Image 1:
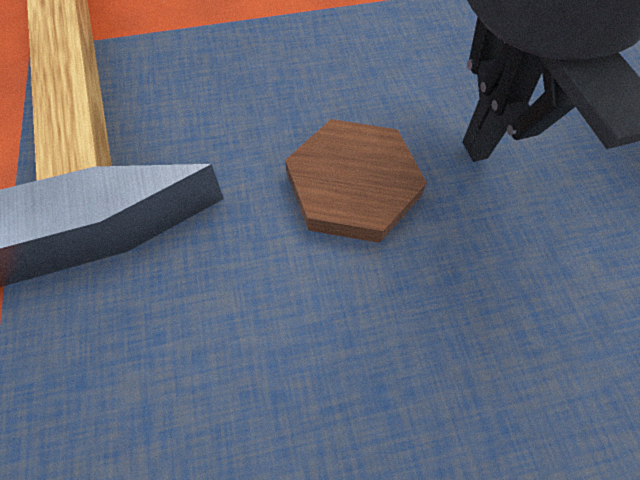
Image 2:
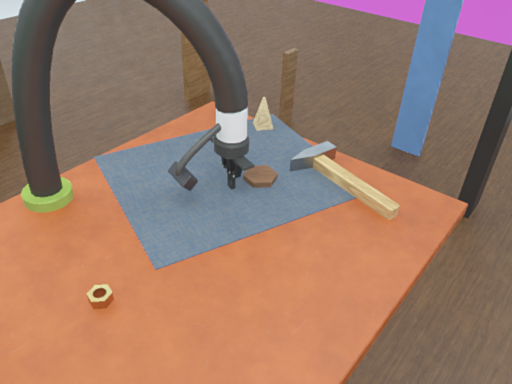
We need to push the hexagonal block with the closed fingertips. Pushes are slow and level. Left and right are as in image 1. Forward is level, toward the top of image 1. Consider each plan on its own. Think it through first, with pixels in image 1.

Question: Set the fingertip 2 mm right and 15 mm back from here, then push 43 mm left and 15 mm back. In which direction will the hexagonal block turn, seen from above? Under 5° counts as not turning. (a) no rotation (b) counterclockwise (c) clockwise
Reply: Center of mass: [354, 178]
Path: [482, 172] to [404, 196]
Looking along the push, its line passes 18 mm left of the center of mass.
Pushing on the left turns it clockwise.
Answer: c

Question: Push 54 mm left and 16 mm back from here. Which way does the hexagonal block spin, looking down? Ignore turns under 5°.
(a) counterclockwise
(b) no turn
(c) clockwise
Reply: Center of mass: [354, 178]
Path: [475, 150] to [377, 173]
Looking along the push, its line passes 1 mm right of the center of mass.
That leaves almost no lever to turn it.
Answer: b

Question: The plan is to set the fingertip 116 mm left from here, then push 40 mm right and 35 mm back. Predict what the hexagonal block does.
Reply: Center of mass: [354, 178]
Path: [263, 149] to [338, 204]
Looking along the push, its line passes 17 mm right of the center of mass.
Pushing on the right turns it counterclockwise.
Answer: It slides, and turns counterclockwise by about 40° (seen from above).

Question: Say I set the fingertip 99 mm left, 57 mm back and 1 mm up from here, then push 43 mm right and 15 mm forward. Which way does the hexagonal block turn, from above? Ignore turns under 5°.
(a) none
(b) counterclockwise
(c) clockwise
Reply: Center of mass: [354, 178]
Path: [290, 242] to [376, 216]
Looking along the push, its line passes 24 mm right of the center of mass.
Pushing on the right turns it counterclockwise.
Answer: b

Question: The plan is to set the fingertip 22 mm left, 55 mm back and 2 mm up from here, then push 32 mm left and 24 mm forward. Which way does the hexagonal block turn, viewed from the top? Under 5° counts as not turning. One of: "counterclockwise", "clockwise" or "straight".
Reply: Center of mass: [354, 178]
Path: [448, 238] to [379, 195]
Looking along the push, its line passes 1 mm left of the center of mass.
That leaves almost no lever to turn it.
Answer: straight

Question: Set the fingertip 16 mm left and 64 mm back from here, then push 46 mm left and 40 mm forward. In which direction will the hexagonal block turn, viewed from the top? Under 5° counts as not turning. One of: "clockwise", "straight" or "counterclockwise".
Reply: Center of mass: [354, 178]
Path: [464, 256] to [364, 186]
The line of the push goes through the center of mass.
That leaves almost no lever to turn it.
Answer: straight
